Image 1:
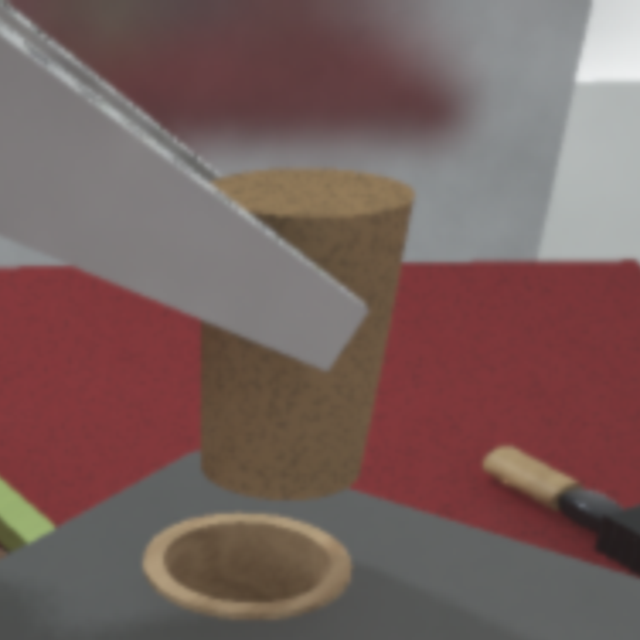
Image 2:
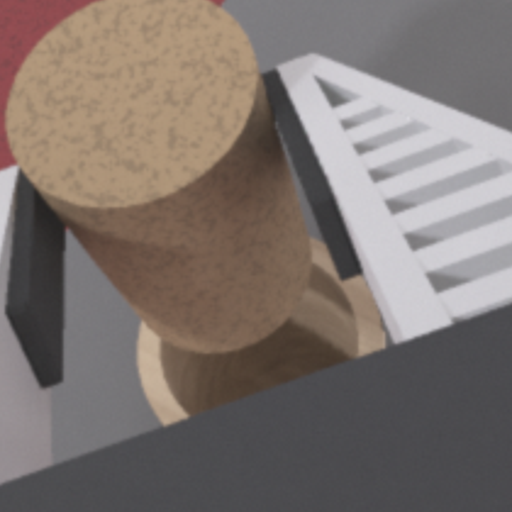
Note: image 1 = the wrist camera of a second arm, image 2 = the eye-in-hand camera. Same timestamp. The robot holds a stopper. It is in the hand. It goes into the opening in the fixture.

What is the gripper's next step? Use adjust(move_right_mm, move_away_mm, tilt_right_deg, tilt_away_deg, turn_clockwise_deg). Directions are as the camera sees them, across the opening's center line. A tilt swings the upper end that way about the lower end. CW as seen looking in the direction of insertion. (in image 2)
adjust(0.2, -3.9, 1, -1, 0)
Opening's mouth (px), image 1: [246, 560]
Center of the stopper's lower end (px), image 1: [279, 467]
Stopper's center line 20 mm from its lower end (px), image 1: [294, 320]
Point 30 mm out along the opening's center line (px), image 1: [263, 355]
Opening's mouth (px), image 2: [256, 340]
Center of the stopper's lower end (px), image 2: [217, 262]
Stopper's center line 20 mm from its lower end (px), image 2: [171, 173]
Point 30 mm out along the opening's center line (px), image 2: [199, 220]
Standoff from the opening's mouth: 13.9 mm
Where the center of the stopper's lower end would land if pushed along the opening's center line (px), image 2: [242, 314]
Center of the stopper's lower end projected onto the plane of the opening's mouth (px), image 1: [270, 555]

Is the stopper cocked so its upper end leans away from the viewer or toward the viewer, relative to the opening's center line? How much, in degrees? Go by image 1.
Away, 1°

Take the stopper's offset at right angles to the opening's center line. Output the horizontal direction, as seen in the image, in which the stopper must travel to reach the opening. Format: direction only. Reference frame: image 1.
left
